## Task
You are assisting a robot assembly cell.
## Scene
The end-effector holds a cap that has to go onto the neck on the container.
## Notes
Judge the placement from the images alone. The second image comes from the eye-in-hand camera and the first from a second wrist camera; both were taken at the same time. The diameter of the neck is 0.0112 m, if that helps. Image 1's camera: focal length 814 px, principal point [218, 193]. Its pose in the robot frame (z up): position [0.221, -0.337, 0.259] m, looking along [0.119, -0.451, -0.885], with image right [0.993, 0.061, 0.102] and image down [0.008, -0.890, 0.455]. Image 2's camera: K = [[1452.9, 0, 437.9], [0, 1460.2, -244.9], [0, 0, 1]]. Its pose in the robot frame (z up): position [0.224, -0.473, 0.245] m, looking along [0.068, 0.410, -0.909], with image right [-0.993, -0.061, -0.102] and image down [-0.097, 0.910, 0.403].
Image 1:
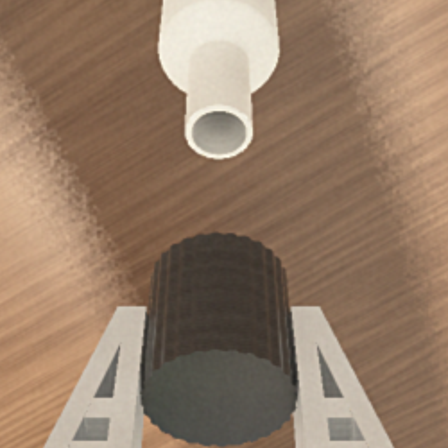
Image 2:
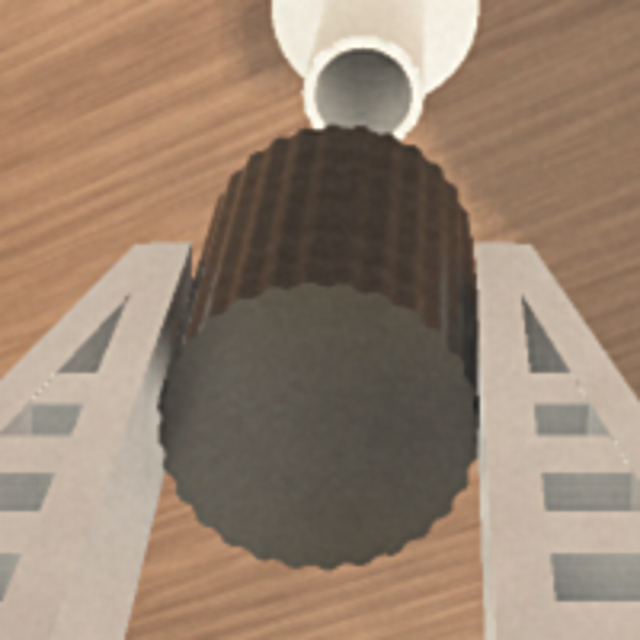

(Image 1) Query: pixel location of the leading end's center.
[218, 282]

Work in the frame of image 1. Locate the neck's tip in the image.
[219, 133]

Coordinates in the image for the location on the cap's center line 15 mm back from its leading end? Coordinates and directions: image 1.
[218, 370]

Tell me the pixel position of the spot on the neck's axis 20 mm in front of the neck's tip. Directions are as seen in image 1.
[219, 217]

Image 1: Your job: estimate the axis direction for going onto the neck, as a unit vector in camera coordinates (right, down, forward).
[0.00, -0.67, 0.74]

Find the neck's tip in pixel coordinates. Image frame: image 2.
[363, 95]

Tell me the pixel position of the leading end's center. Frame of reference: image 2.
[340, 246]

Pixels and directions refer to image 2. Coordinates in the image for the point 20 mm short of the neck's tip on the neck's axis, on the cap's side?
[350, 192]

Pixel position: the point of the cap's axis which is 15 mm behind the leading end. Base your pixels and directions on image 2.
[324, 379]

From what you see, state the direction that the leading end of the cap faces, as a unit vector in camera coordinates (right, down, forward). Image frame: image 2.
[0.00, -0.21, 0.98]

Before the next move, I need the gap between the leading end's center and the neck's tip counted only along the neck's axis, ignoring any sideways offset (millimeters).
31.4 mm

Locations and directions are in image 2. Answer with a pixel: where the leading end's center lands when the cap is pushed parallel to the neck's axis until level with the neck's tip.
[363, 80]

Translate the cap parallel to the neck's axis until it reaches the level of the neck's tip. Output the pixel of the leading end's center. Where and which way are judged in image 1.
[218, 139]

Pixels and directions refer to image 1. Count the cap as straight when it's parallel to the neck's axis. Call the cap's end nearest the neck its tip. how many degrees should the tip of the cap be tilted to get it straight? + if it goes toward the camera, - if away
+3°

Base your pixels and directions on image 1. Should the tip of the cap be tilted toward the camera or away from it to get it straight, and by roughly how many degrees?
Toward the camera, 3°

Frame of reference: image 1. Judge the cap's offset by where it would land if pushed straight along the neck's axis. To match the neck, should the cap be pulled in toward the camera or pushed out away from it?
Pulled in

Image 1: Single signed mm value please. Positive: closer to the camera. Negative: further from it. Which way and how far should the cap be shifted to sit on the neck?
1.4
